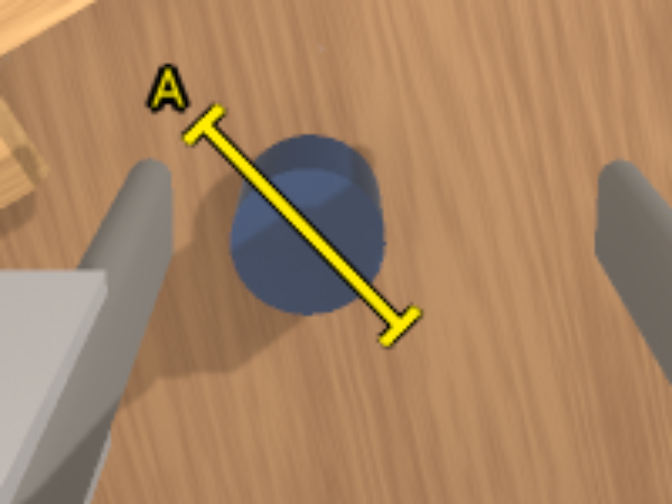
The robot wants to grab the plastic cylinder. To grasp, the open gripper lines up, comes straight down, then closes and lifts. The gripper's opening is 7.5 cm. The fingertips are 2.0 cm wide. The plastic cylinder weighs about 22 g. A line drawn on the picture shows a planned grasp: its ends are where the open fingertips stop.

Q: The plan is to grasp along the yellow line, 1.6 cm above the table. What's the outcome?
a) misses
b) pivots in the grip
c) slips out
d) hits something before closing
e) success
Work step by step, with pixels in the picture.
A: Open fingertips: [203, 124] and [400, 326]
Way in: clear.
The fingers overlap it by 0.5 cm from their tips.
Width at the pads: 3.9 cm
Once gripped, the pads press on it head-on.
Weight: about 22 g
Center of mass: [309, 221], 0.0 cm horizontally from the middle of where it's gripped
The pads can hold that.
Answer: e
